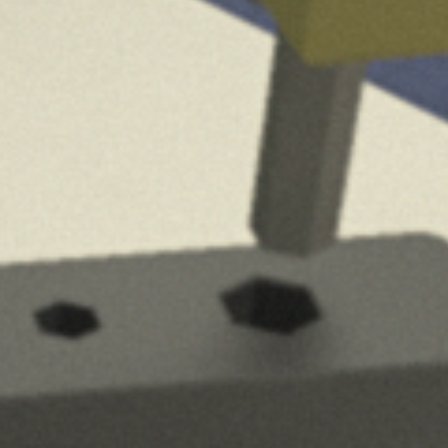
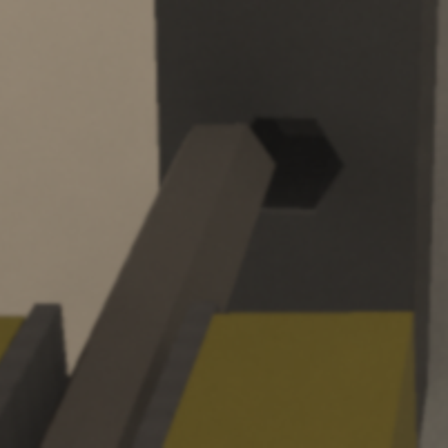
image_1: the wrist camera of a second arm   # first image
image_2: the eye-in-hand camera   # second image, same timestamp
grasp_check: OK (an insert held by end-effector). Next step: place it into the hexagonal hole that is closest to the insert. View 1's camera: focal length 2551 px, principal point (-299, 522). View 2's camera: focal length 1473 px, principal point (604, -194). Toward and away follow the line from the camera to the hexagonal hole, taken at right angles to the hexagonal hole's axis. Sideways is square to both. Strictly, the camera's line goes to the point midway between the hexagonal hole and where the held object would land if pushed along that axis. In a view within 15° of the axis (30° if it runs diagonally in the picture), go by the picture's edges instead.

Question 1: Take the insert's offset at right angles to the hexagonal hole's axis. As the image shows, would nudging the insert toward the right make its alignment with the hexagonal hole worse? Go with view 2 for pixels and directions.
No
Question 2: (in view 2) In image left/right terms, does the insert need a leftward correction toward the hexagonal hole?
No
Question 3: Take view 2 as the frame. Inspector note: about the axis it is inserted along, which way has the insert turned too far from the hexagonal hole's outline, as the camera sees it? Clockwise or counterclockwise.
counterclockwise
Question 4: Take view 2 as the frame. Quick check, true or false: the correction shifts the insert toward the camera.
False
